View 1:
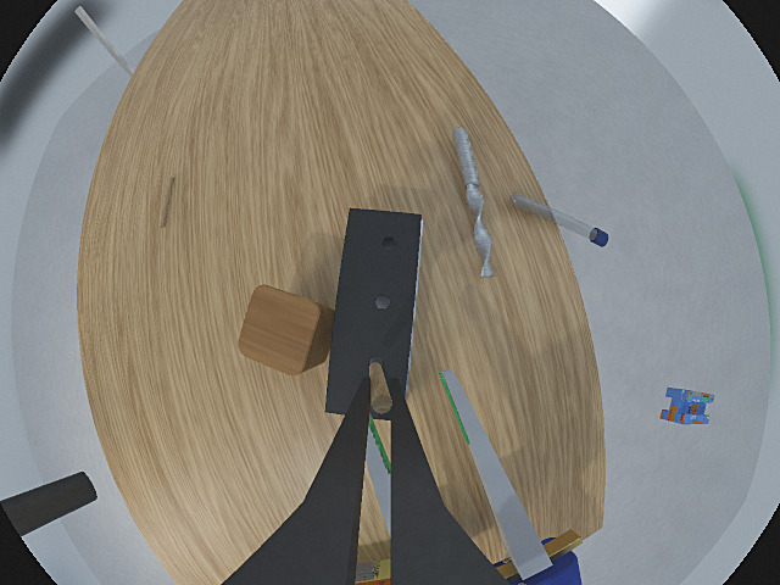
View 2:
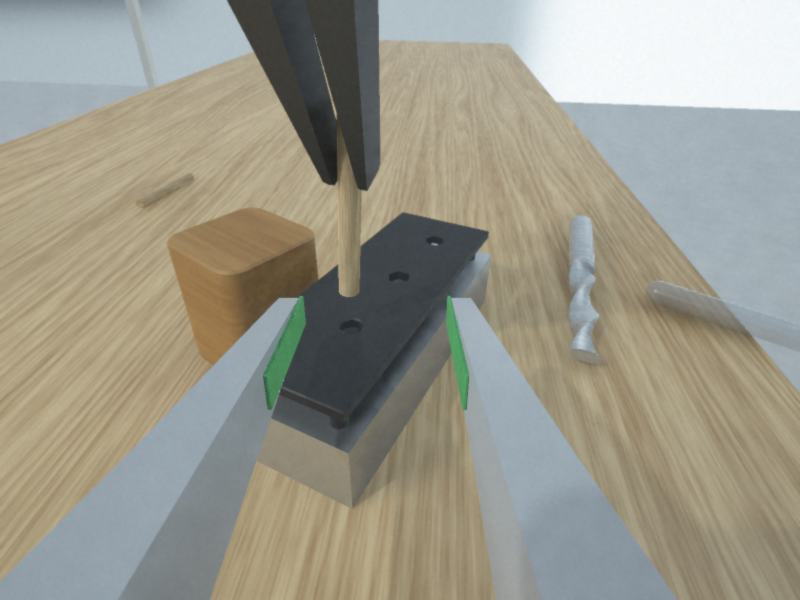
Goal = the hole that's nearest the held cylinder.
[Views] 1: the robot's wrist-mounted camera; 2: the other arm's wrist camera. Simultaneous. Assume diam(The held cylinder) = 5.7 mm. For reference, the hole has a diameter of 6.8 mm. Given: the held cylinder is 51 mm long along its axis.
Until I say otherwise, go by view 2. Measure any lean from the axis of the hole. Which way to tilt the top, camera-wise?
Away from the camera.

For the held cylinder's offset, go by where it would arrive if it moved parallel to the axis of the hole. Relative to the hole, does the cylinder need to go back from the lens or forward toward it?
Back from the lens, 1.1 mm.

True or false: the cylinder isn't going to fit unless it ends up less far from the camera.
False

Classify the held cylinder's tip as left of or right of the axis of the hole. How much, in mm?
Left, 0.1 mm

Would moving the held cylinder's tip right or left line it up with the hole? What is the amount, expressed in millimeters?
Right, 0.1 mm
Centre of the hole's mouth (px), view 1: [376, 362]
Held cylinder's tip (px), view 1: [375, 368]
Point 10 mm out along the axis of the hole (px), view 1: [375, 365]
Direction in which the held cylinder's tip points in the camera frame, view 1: [-0.09, 0.08, 0.99]
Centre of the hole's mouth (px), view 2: [351, 325]
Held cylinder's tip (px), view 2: [349, 290]
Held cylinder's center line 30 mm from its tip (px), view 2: [349, 191]
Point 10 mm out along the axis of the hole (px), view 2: [350, 297]
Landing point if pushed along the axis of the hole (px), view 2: [351, 328]
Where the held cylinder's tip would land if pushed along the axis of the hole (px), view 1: [376, 365]
